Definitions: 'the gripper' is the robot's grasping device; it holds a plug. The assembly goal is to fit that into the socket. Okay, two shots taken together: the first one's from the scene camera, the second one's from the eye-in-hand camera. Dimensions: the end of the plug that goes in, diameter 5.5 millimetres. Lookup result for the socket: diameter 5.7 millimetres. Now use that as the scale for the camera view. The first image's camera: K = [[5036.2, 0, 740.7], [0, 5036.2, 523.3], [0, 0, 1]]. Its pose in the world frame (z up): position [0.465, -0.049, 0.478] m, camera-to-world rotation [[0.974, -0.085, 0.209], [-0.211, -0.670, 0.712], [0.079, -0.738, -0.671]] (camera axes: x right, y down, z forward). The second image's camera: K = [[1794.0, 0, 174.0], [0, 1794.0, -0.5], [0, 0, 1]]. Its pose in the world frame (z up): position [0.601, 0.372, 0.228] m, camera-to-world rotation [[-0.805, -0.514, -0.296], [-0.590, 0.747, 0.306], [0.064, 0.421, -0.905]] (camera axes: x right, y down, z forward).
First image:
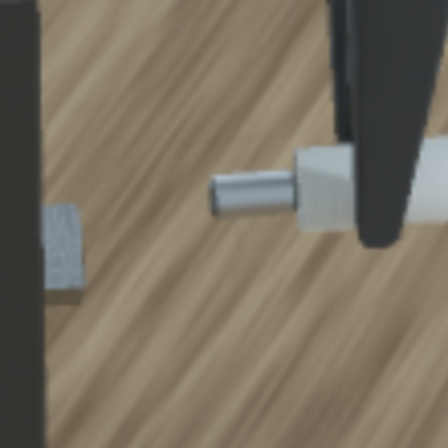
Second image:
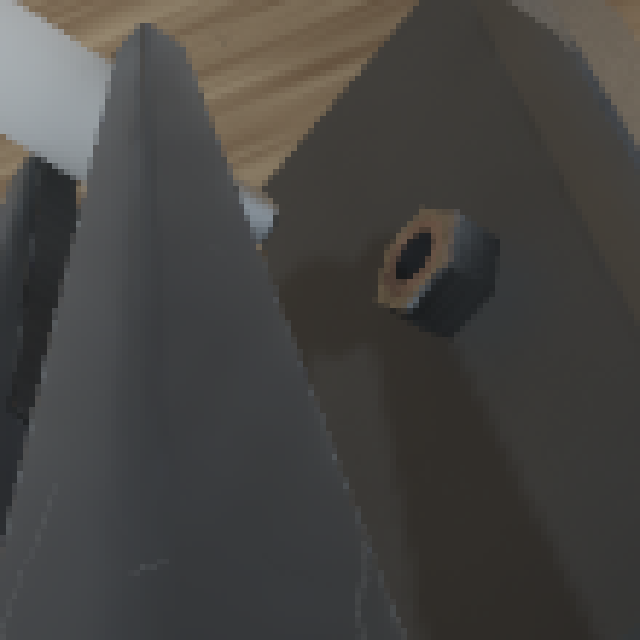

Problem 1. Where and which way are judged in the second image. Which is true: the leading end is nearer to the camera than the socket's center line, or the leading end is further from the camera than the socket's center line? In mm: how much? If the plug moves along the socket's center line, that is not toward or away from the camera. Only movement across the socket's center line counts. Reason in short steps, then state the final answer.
The second image: leading end at (263, 228), socket at (413, 256)
The first image: leading end at (209, 198), socket at (81, 253)
Let g be the gap along the axis, d the offset away from the second image's camera, and s the offset downward in the second image
s ≈ 5.2 mm
In the second image it looks 13.3 mm out along the axis: 0.88 g + 0.47 d - 0.01 s = 13.3
In the first image it looks 16.2 mm out along the axis: 1.0 g - 0.07 d - 0.04 s = 16.2
Solving: g = 16.3 mm, d = -2.0 mm
Answer: 2.0 mm nearer
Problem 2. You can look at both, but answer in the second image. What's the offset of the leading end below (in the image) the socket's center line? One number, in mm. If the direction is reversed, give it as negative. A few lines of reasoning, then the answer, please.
Leading end at (263, 228), socket at (413, 256)
Gap along the axis ≈ 16.3 mm
Pushed straight in, it lands at (396, 308)
Its miss has a component of 53.6 px toward the bottom of the picture
Scale that way ≈ 10.29 px/mm
Offset = 53.6 / 10.29 = 5.2 mm
Answer: 5.2
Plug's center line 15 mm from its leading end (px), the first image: (330, 188)
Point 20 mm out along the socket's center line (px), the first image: (243, 242)
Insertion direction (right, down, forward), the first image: [-0.97, 0.08, -0.21]
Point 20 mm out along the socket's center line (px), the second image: (252, 156)
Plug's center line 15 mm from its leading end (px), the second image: (137, 149)
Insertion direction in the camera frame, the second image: [0.81, 0.51, 0.30]
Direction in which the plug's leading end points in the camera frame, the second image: [0.78, 0.52, 0.35]
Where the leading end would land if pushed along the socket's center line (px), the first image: (77, 207)
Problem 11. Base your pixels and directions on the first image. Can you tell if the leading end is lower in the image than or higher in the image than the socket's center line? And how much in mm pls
5.7 mm higher
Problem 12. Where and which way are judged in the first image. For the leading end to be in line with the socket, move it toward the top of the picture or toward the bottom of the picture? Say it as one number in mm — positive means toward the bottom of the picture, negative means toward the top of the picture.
5.7
